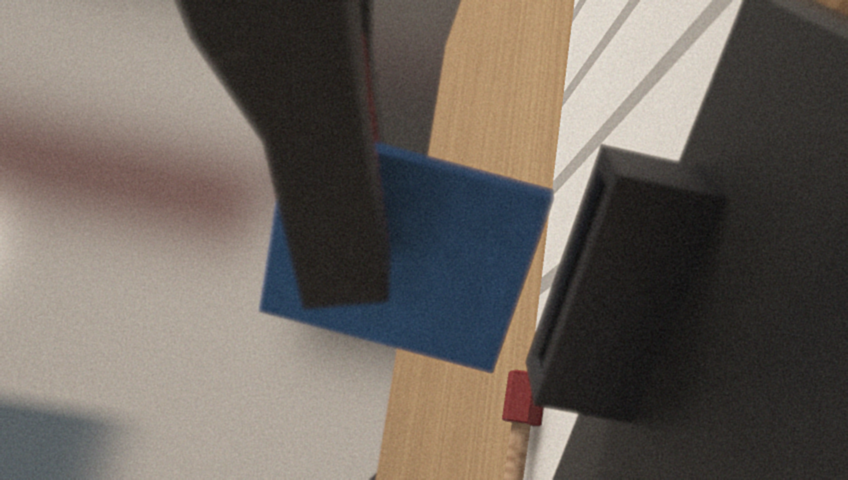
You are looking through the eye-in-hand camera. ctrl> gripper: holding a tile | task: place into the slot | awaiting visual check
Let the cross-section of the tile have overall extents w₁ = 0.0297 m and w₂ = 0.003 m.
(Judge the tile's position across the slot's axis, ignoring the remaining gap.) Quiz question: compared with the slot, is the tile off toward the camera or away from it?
Toward it
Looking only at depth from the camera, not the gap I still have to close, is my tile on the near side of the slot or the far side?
It's on the near side.
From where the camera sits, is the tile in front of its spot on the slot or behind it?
in front
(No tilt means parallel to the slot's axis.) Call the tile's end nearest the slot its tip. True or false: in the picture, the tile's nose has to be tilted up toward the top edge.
True
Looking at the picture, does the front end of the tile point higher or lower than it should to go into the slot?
lower
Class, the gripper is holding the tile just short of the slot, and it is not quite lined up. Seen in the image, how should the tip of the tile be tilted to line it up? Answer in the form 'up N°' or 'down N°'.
up 3°
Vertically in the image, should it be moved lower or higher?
Higher
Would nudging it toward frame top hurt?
No
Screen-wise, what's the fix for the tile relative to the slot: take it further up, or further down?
Take it further up on the screen.
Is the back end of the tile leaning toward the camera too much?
No
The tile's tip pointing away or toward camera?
toward
